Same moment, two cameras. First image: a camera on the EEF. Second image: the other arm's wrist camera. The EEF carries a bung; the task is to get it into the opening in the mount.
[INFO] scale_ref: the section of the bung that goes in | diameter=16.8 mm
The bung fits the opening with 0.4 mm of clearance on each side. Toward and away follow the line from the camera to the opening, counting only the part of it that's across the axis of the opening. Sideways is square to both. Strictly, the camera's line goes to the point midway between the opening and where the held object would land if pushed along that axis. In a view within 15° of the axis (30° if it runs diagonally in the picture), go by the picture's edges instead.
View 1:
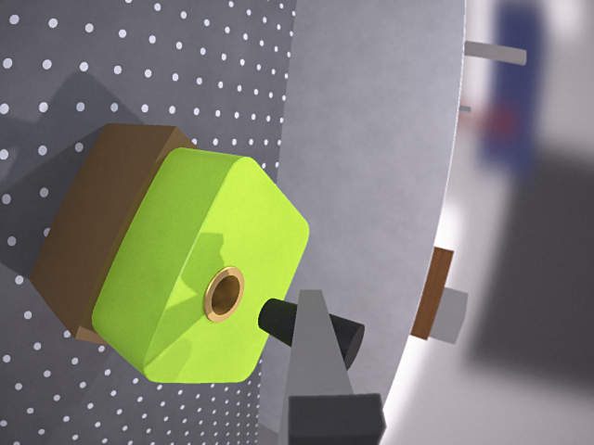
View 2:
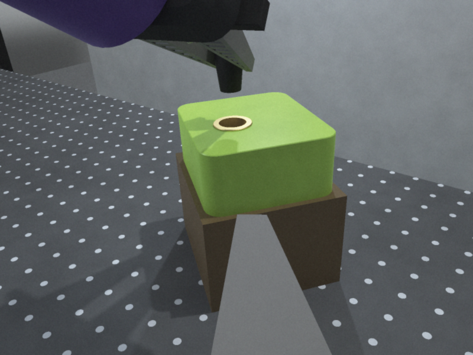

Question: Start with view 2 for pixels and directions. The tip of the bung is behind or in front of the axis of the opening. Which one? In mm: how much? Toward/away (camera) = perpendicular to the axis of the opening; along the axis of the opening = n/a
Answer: 0.3 mm behind
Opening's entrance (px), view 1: [226, 295]
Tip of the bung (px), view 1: [268, 313]
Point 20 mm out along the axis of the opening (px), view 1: [265, 313]
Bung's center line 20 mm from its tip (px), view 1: [314, 333]
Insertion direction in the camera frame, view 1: [-0.86, -0.23, 0.47]
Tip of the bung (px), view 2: [230, 89]
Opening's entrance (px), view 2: [232, 122]
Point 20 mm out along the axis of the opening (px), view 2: [230, 91]
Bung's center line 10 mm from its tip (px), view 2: [229, 73]
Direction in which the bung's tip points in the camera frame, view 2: [0.05, 0.88, 0.48]
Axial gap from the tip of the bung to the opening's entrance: 20.9 mm
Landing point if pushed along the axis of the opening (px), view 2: [232, 122]
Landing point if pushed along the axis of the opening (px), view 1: [226, 294]
